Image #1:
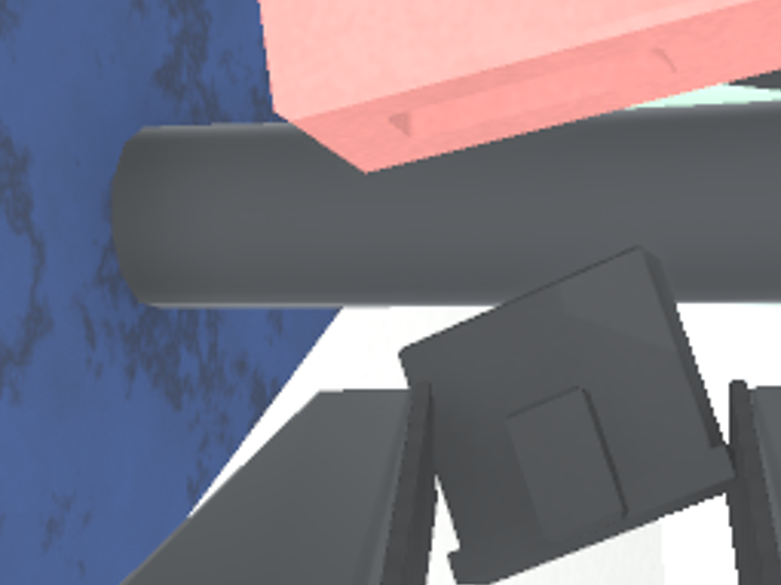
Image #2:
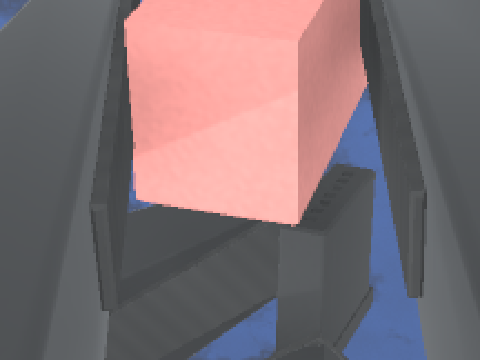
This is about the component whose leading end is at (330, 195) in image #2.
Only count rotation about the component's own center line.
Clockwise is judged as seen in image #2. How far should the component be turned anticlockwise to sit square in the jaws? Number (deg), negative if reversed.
20
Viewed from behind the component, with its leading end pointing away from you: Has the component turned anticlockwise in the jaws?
Yes
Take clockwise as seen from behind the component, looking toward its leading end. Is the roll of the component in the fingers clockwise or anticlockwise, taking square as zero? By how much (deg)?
20 degrees anticlockwise
